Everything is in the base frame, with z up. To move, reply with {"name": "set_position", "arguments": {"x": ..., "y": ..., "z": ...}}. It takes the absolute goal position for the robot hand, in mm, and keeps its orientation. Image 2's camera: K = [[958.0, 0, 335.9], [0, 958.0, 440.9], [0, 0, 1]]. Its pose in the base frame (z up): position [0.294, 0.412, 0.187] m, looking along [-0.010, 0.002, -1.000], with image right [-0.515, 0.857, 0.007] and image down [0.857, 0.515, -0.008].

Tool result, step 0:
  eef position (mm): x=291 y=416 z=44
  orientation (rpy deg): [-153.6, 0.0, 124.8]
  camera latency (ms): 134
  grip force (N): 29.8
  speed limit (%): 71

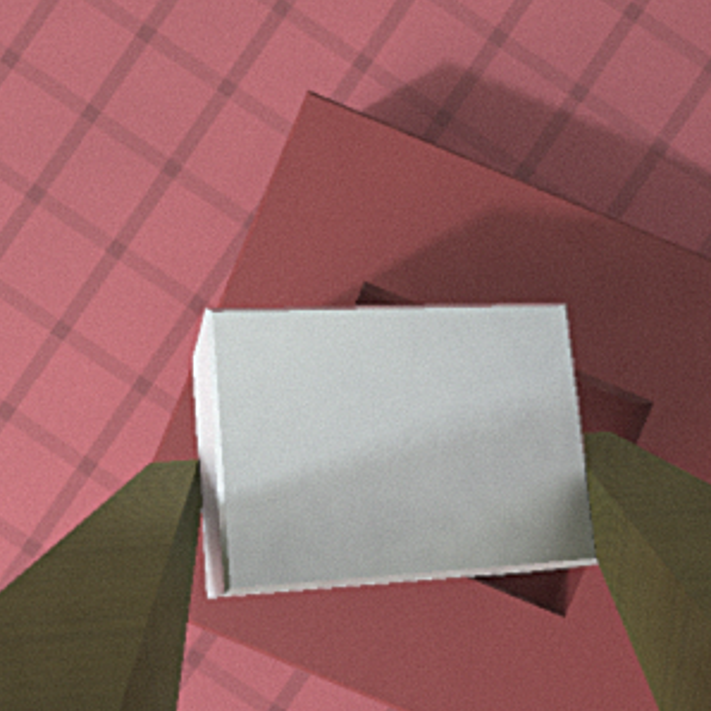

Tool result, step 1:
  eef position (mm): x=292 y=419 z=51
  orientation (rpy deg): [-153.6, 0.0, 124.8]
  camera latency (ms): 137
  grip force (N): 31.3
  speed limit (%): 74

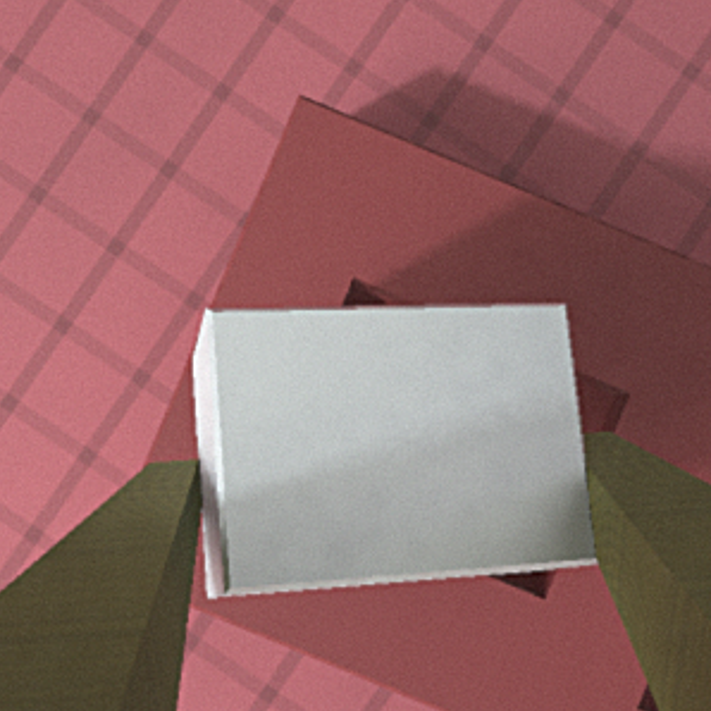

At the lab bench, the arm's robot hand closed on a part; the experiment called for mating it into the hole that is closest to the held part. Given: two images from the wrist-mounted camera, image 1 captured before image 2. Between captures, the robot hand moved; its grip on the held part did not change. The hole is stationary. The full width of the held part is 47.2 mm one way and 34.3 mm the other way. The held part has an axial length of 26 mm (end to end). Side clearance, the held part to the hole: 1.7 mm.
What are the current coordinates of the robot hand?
x=292 y=419 z=51
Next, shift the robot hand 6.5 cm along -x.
{"name": "set_position", "arguments": {"x": 227, "y": 419, "z": 51}}
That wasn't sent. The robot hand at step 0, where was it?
x=291 y=416 z=44
